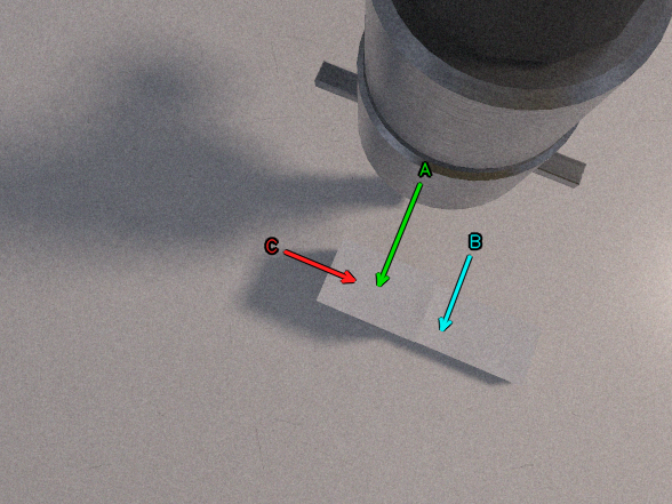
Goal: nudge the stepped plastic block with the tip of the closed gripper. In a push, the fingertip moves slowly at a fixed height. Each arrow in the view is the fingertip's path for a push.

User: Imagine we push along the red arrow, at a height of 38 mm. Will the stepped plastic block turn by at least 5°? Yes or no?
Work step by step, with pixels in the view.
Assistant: The push goes from [285, 252] to [353, 280].
In the view, it goes mostly right.
The center of mass is at [404, 303]. Projected to the push's height, it's at [408, 302].
The push's line passes through the center of mass.
Pushing right, through the center of mass, slides it with almost no turn.
Answer: No
